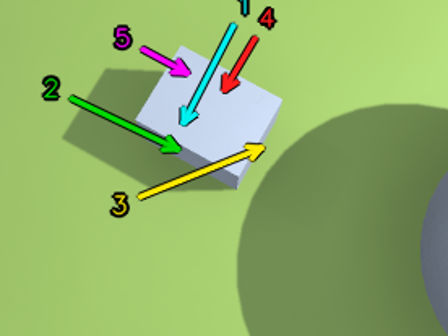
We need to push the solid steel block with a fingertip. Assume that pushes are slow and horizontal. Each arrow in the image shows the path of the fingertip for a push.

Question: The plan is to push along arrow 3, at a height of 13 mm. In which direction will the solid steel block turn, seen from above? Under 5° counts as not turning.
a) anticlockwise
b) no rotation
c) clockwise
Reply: a
